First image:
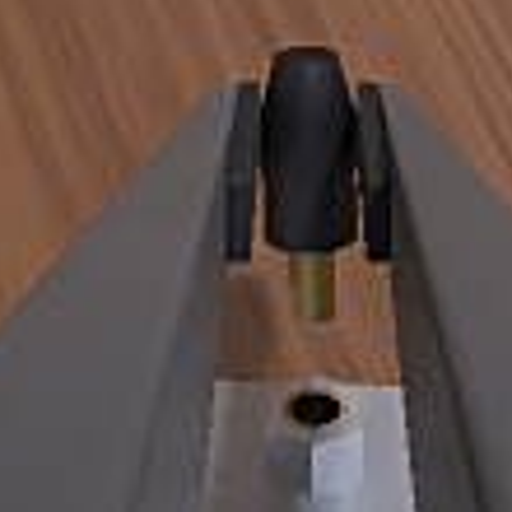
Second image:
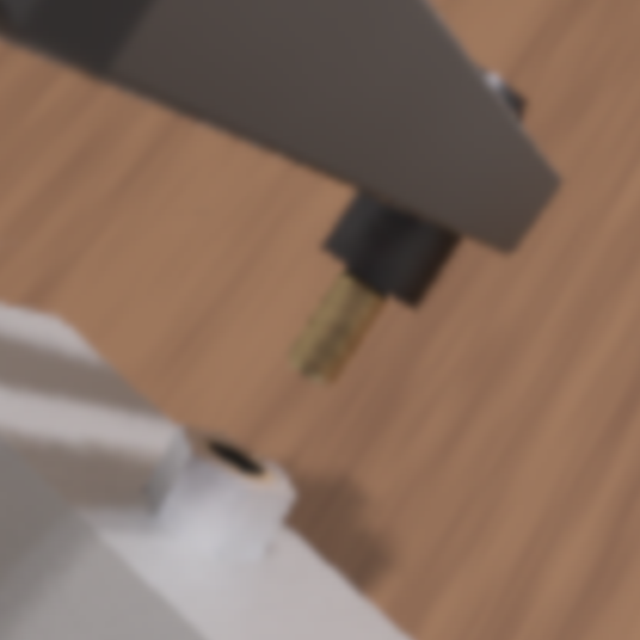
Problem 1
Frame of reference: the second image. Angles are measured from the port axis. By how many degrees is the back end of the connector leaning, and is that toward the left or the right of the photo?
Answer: 3°, toward the right.
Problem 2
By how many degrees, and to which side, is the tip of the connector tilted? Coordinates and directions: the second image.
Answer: 3° to the left
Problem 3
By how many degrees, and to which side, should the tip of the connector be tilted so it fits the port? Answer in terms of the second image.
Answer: 3° to the right
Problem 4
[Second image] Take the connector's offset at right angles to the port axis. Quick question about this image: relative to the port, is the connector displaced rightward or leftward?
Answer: It's displaced rightward.
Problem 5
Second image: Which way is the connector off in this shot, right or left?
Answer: It's off to the right.
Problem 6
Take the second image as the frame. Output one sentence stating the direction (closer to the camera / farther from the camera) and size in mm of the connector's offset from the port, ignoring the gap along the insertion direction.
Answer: The connector is 3.0 mm farther from the camera.
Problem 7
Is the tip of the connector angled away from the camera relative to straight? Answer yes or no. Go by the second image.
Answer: no
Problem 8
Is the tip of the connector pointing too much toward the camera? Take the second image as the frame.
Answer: Yes
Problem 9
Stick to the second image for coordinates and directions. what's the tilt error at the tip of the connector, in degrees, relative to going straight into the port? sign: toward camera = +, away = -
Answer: +8°
